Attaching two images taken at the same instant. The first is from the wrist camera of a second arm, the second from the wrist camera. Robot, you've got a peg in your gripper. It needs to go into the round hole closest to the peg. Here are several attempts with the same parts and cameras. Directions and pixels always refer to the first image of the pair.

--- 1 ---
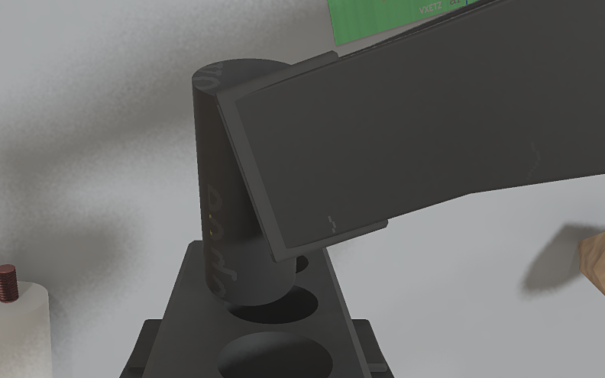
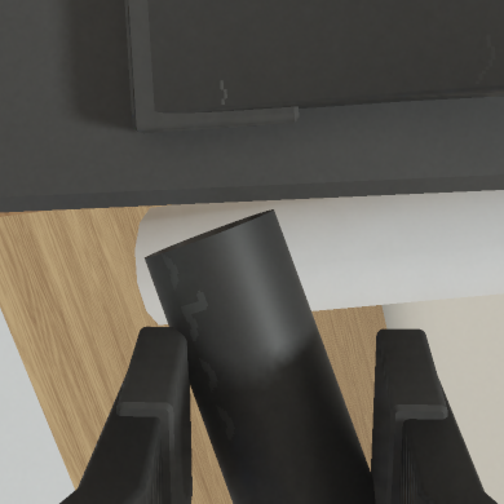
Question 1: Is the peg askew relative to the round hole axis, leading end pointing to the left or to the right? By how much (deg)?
0°
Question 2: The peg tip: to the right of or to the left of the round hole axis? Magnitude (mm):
left, 4.3 mm
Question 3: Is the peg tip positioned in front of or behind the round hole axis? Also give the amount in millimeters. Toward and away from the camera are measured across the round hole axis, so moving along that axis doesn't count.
behind, 2.9 mm

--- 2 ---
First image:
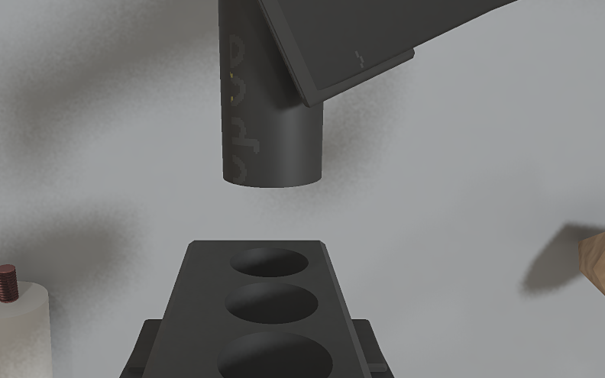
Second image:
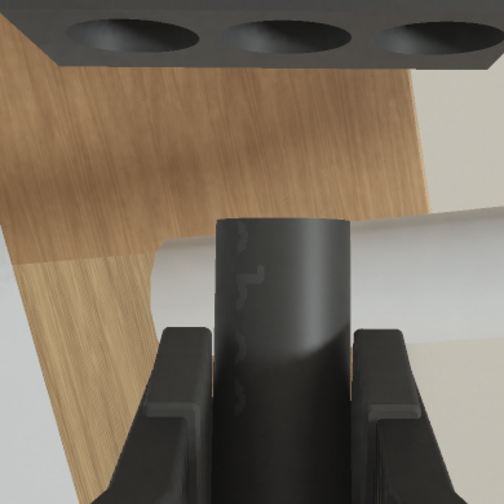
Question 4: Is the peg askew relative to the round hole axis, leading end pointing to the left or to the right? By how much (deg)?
right, 1°
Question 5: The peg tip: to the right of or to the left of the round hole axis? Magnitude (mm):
0.0 mm
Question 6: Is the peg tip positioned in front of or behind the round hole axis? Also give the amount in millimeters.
0.0 mm

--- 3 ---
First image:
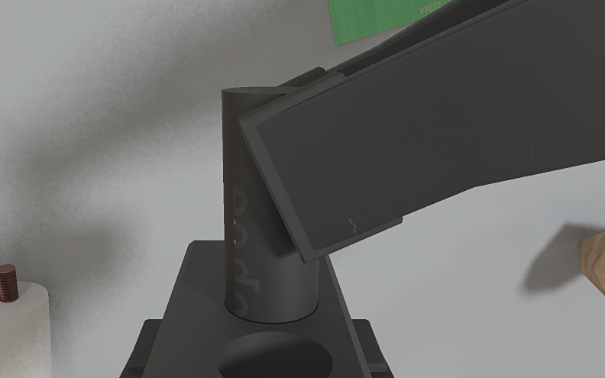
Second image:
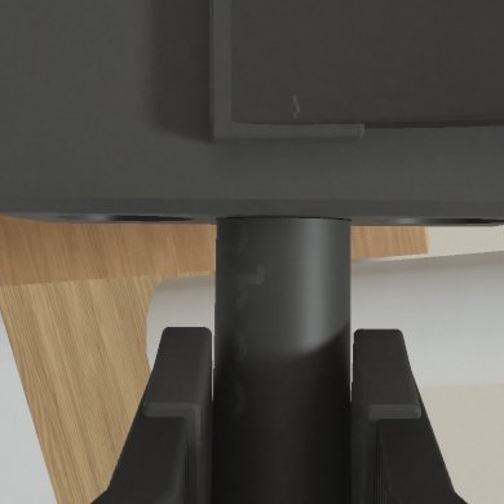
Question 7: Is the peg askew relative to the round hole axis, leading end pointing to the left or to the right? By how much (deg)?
0°
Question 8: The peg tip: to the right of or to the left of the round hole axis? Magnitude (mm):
0.0 mm
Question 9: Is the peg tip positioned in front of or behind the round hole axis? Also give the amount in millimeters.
0.0 mm
